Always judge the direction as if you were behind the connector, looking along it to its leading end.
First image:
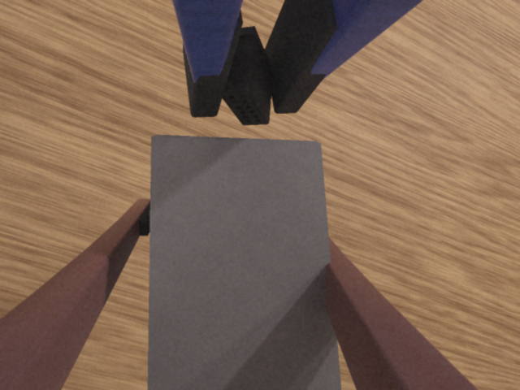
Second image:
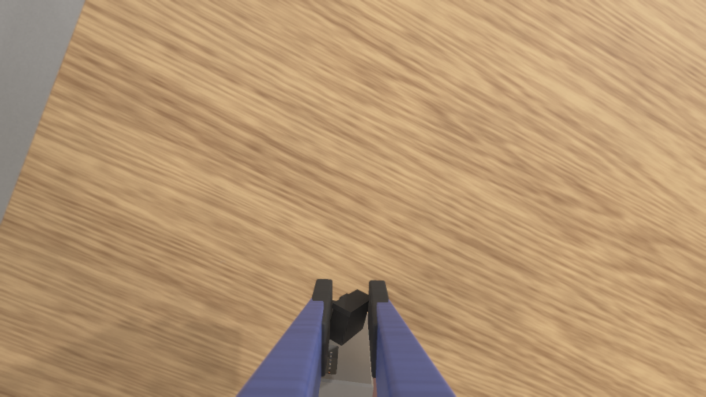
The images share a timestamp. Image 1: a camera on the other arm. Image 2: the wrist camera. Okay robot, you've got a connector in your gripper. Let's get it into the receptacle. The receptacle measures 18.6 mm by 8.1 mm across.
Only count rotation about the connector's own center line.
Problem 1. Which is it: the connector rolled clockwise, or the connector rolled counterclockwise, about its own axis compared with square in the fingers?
Clockwise
